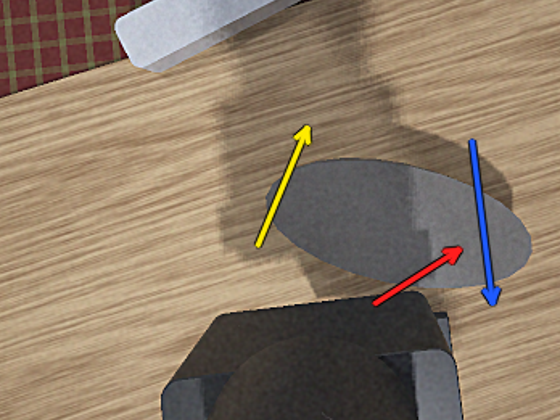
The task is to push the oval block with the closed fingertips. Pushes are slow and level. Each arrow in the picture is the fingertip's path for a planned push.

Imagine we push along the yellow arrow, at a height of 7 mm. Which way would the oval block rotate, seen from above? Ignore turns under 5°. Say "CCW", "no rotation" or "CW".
CW
